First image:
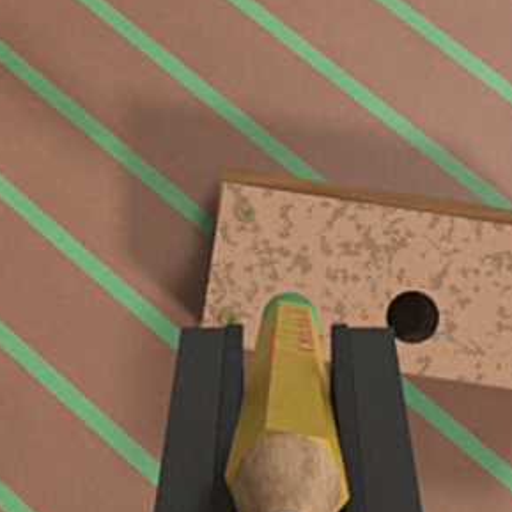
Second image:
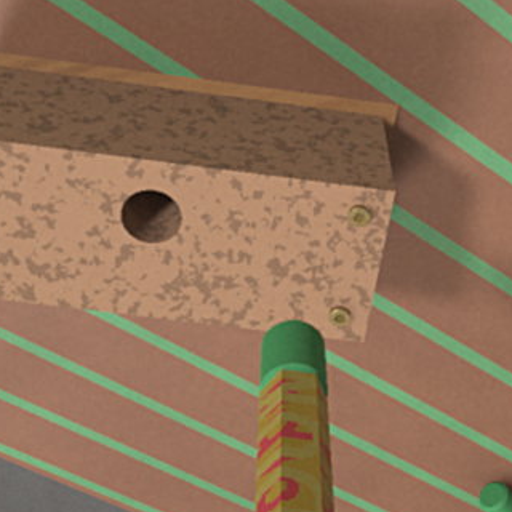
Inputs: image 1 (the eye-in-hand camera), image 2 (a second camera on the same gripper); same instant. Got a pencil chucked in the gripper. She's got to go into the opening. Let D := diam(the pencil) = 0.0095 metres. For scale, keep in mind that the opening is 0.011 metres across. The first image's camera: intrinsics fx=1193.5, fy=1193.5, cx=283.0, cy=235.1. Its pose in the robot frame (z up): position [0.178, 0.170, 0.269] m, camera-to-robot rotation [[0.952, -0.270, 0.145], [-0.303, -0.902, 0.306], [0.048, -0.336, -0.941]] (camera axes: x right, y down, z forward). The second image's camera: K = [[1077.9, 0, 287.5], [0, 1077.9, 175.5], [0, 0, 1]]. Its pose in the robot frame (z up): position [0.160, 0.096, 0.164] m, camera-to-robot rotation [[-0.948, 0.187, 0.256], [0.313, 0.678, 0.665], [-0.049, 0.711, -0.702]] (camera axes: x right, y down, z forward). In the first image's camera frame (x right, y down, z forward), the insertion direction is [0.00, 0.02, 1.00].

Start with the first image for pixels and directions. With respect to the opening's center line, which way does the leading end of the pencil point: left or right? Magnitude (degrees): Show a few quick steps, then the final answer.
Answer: Leading end at [289, 318]
50 mm back along its center line: [288, 359]
If it were straight, that would be at [291, 335]
The difference has a component of 3.0 px left
At about 7.62 px/mm, that's 3.0 / 7.62 = 0.4 mm
Its tail end leans asin(0.4 / 50) = 0° that way
=> 0 degrees
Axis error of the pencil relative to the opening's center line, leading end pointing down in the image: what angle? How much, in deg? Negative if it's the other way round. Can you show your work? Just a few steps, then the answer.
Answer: Leading end at [289, 318]
50 mm back along its center line: [288, 359]
If it were straight, that would be at [291, 335]
The difference has a component of 24.2 px down in the image
At about 7.63 px/mm, that's 24.2 / 7.63 = 3.2 mm
Its tail end leans asin(3.2 / 50) = 4° that way, so its leading end points up in the image
=> -4
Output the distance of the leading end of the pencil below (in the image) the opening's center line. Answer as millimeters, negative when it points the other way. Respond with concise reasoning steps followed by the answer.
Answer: Leading end at [289, 318], opening at [412, 317]
Gap along the axis ≈ 36.5 mm
Pushed straight in, it lands at [288, 310]
Its miss has a component of 6.7 px up in the image
Scale that way ≈ 4.91 px/mm
Offset = 6.7 / 4.91 = 1.4 mm
=> -1.4
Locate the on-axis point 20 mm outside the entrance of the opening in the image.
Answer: [424, 322]
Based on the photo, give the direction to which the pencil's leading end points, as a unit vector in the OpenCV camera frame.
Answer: [0.01, -0.04, 1.00]
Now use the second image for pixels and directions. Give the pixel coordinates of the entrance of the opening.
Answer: [151, 216]
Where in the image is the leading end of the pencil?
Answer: [293, 344]
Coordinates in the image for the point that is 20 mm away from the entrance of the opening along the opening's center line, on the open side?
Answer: [136, 277]
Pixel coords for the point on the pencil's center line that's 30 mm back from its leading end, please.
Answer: [294, 475]
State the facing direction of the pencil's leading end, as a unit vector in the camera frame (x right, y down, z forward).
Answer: [0.00, -0.40, 0.92]
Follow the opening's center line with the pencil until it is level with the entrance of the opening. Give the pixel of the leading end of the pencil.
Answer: [293, 222]
